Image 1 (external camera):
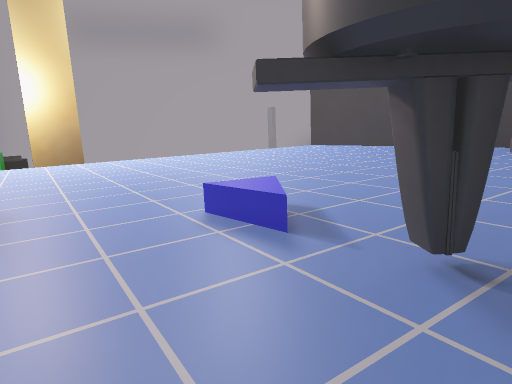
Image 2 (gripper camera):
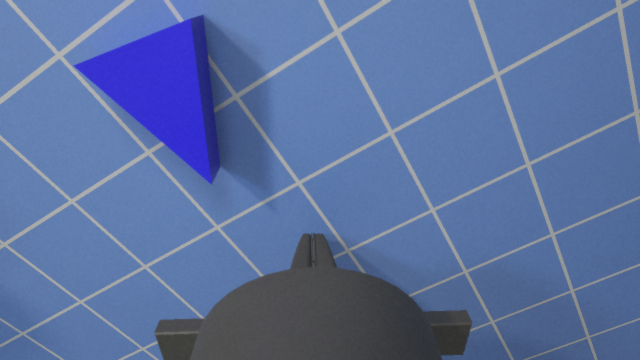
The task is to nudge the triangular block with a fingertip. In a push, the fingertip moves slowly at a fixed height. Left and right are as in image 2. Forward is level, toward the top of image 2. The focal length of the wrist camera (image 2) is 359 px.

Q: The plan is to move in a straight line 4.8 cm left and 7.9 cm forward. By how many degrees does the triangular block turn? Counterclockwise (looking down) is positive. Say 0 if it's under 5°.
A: 0

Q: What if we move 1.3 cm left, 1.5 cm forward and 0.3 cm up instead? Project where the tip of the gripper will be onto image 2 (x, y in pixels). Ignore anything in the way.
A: (283, 221)
